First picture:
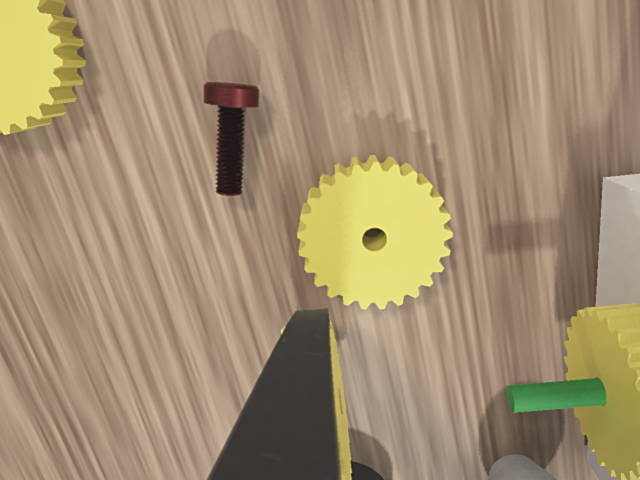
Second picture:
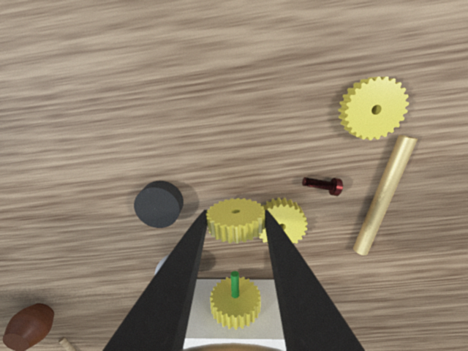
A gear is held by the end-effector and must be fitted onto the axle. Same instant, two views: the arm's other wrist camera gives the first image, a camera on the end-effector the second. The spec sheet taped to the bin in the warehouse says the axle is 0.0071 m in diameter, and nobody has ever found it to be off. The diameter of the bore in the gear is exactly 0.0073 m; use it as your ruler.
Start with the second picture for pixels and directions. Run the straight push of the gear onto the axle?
No. Swing the gear's tail end 2° right, pivoting on its leading end. Shift the gear 2.4 mm left and 2.0 mm to the near side. Then guide it straight on.
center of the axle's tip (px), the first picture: [510, 398]
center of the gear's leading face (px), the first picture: [340, 401]
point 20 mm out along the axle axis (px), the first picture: [435, 405]
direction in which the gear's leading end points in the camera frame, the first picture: [0.99, -0.14, -0.07]
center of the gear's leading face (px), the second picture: [236, 225]
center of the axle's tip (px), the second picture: [234, 273]
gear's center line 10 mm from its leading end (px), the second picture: [235, 214]
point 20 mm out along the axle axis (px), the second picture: [234, 254]
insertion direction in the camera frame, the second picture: [0.02, 0.93, 0.36]
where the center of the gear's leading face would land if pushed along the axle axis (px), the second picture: [237, 271]
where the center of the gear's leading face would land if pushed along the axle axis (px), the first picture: [507, 387]
